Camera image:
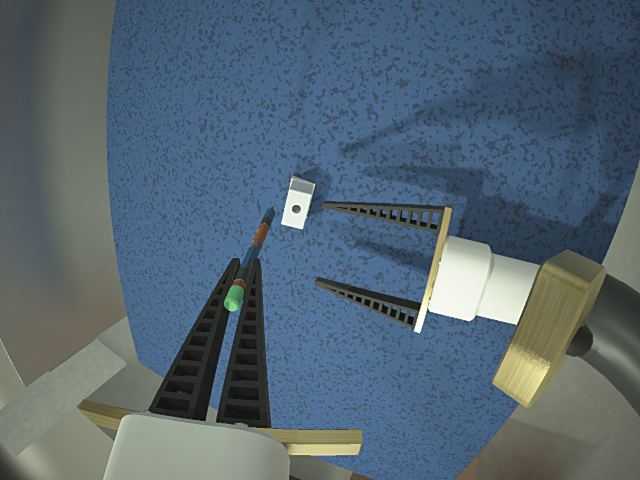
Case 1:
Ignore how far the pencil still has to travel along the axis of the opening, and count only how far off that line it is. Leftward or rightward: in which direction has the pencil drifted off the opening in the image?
Leftward
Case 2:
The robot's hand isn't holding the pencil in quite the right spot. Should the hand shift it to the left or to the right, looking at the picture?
It should shift it to the right.
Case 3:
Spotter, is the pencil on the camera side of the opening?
Yes
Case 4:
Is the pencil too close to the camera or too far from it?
Too close
